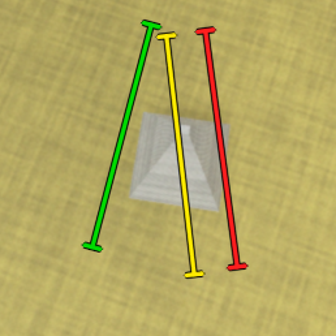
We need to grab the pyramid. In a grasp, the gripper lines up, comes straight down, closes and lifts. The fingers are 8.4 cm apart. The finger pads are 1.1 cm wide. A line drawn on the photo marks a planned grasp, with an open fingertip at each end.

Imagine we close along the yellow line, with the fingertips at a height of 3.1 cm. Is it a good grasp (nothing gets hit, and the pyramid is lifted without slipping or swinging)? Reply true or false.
true
